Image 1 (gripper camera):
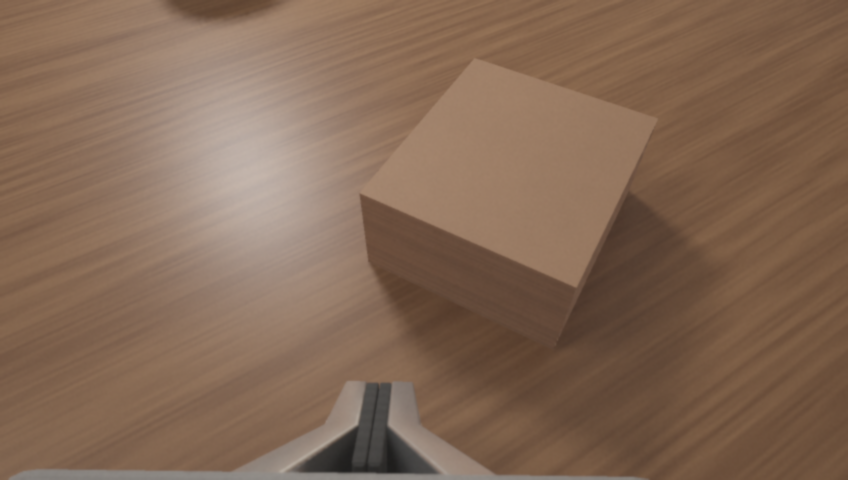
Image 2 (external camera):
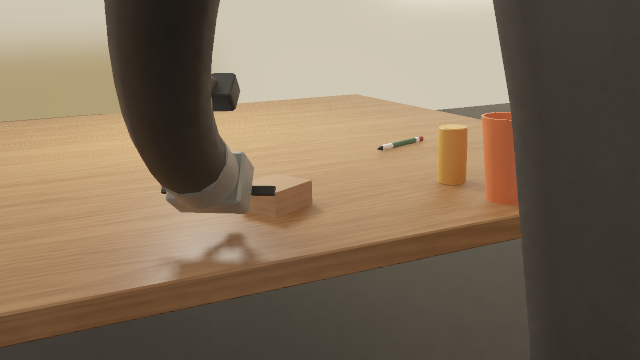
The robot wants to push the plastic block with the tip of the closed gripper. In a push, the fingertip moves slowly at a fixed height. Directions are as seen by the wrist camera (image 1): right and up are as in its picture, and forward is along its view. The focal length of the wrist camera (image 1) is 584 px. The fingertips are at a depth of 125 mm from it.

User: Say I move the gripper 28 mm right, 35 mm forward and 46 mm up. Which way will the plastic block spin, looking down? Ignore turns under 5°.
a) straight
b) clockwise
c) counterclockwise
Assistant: a

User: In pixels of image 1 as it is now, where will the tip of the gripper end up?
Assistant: (491, 203)
